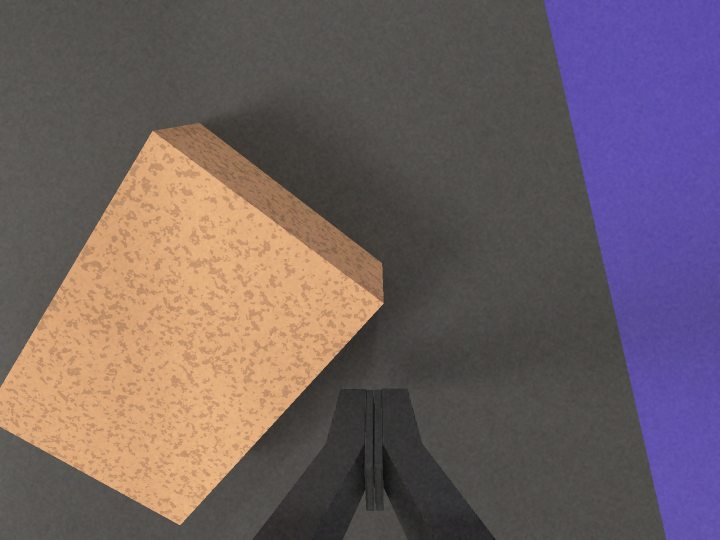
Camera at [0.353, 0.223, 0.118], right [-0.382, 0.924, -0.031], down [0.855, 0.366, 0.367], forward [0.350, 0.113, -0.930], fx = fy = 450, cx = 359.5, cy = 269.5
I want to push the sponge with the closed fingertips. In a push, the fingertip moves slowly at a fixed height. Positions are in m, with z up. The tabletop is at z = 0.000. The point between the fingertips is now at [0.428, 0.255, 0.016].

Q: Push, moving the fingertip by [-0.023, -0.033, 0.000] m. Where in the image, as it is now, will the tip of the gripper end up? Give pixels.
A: [290, 297]

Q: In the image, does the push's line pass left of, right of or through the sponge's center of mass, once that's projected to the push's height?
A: Right of it

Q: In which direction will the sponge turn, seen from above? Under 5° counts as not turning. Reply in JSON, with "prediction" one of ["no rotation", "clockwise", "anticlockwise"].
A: {"prediction": "anticlockwise"}

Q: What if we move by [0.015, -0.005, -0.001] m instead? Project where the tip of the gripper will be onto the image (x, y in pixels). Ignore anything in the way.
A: [339, 439]

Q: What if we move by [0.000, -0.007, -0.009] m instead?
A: [351, 381]
